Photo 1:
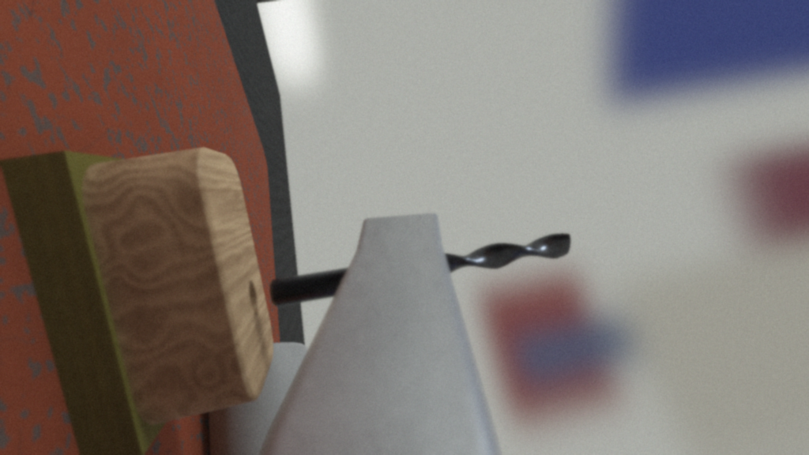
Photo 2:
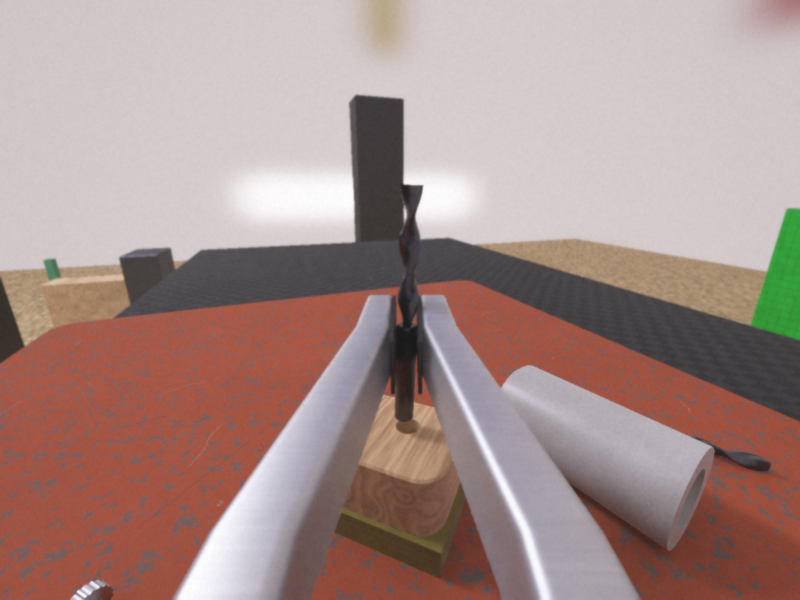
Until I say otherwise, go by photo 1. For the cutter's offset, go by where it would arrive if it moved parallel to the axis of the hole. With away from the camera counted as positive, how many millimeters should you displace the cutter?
2.2 mm
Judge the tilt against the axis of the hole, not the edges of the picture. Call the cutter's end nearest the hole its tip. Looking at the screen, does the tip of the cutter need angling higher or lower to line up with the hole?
Lower
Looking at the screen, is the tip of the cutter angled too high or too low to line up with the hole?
Too high
